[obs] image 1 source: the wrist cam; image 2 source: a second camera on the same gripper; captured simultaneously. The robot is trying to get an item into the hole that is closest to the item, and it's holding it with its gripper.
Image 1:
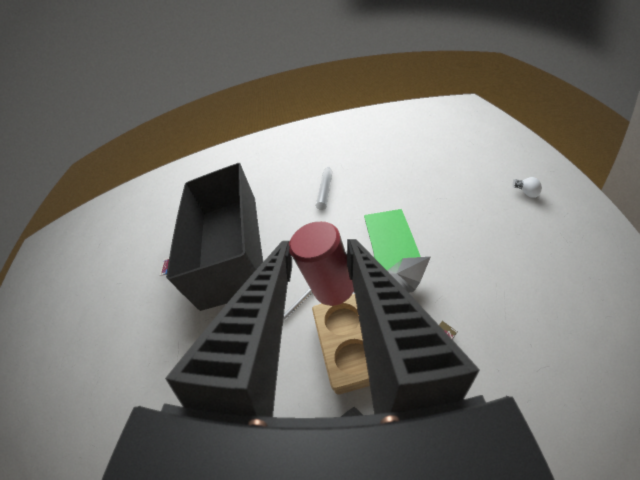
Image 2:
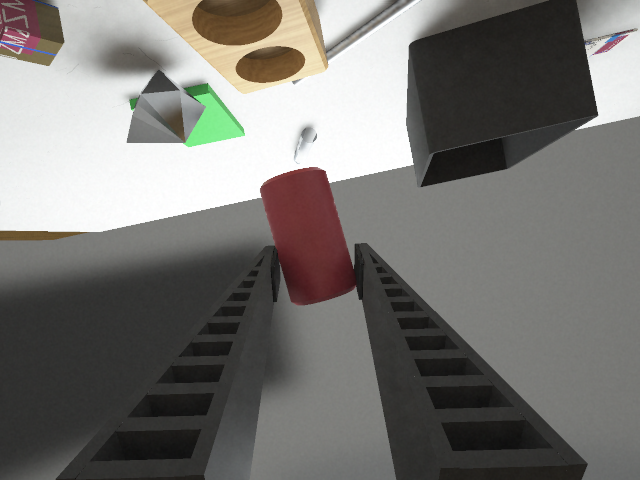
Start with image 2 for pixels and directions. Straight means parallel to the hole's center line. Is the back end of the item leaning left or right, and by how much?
Right, 5.3°
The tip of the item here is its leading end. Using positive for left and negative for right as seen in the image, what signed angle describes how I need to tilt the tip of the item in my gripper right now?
-5.3°
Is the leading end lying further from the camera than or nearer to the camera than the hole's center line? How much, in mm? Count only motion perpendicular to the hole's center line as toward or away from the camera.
further, 1.2 mm
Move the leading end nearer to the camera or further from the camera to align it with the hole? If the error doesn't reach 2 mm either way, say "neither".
neither
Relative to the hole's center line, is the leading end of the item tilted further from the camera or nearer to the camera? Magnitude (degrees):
nearer, 0.2°
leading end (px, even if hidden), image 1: [334, 288]
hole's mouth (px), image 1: [342, 318]
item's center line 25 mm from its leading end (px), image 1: [326, 268]
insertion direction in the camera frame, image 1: [0.17, 0.65, 0.74]
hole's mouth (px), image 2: [270, 66]
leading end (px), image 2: [291, 177]
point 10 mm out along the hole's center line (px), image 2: [274, 87]
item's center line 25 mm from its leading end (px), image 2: [306, 230]
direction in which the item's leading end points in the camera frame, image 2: [-0.27, -0.96, 0.00]
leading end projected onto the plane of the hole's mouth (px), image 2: [271, 67]
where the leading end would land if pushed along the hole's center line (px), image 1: [341, 317]
